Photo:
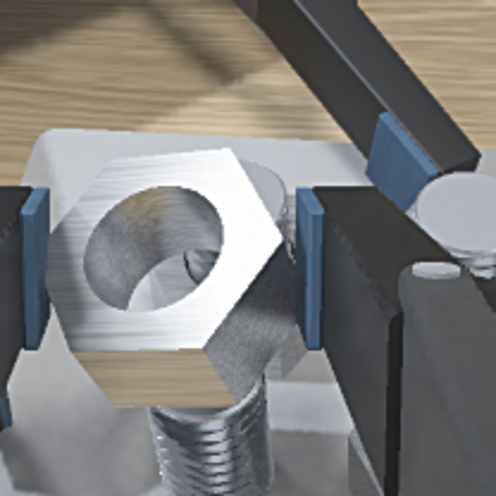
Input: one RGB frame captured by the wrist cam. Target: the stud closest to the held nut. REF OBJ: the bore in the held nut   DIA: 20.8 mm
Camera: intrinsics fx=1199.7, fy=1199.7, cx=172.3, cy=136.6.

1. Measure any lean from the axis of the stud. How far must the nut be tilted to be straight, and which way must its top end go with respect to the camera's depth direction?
4 degrees, top end away from the camera

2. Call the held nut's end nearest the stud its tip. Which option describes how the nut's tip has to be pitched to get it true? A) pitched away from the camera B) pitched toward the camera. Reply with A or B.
B

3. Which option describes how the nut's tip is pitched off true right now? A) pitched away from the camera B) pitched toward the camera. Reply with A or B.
A

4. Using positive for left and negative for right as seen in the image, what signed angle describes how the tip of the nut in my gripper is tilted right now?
-14°
